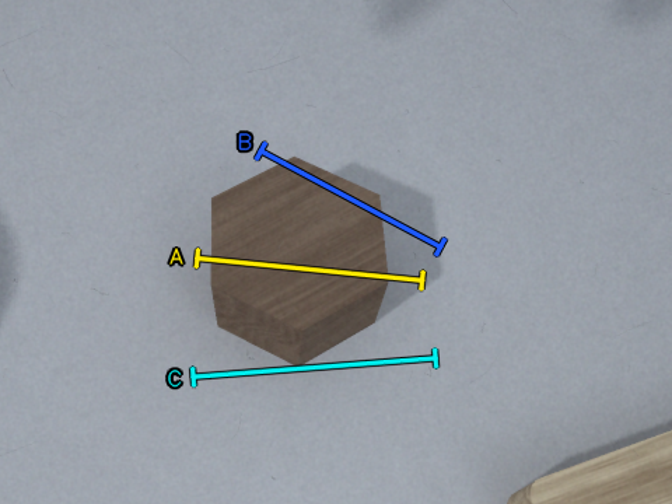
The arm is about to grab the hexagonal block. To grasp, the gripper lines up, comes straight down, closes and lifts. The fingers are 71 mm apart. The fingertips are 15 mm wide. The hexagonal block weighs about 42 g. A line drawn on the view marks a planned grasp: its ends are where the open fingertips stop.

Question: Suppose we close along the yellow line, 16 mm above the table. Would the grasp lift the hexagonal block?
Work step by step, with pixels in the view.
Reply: Open fingertips: [197, 258] and [422, 280]
Way in: clear.
The fingers overlap it by 14 mm from their tips.
Width at the pads: 53 mm
Once gripped, the pads press on it about 5° from head-on.
Weight: about 42 g
Center of mass: [296, 262], 3 mm horizontally from the middle of where it's gripped
The pads can hold that.
Answer: Yes
